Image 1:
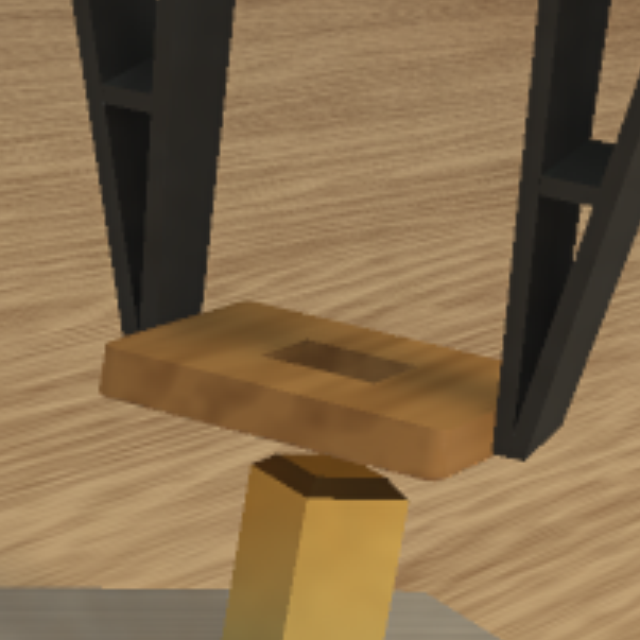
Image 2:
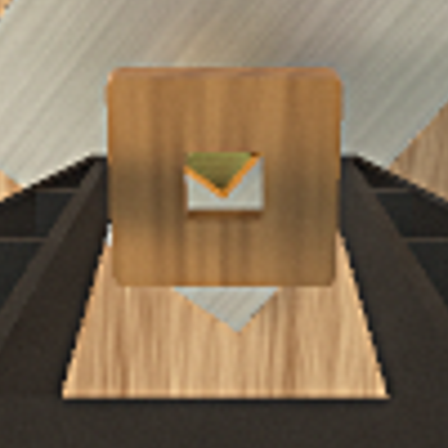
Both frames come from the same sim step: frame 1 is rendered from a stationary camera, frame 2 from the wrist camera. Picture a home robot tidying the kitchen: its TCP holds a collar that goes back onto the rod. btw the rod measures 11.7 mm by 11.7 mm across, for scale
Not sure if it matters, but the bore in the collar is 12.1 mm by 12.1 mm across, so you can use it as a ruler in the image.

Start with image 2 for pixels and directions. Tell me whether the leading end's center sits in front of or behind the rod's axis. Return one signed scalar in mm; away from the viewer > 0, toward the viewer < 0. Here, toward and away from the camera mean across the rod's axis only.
0.0
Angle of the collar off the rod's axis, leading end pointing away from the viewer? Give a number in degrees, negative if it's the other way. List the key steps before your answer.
If it were straight, the collar would be seen about 24° from end-on
It's seen about 24° from end-on
Its rear end leans 24 - 24 = 0°
So: 0
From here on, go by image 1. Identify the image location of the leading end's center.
[331, 410]
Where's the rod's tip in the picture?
[332, 465]
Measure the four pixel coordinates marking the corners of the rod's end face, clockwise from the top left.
[277, 453], [346, 454], [387, 478], [316, 476]
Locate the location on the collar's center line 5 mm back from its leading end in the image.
[339, 362]
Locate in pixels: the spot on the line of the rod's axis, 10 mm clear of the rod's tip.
[348, 370]
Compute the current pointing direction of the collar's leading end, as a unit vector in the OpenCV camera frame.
[-0.12, 0.96, 0.24]
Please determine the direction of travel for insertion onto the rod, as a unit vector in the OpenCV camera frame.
[-0.12, 0.96, 0.24]
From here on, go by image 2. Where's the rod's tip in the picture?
[217, 160]
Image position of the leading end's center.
[224, 173]
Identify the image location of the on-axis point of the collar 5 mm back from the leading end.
[224, 186]
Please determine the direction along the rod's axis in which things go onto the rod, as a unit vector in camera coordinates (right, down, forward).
[0.00, -0.37, 0.93]
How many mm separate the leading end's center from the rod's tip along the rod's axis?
5.5 mm
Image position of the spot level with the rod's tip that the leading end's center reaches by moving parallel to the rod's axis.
[224, 160]
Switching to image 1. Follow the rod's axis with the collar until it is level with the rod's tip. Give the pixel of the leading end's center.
[322, 462]
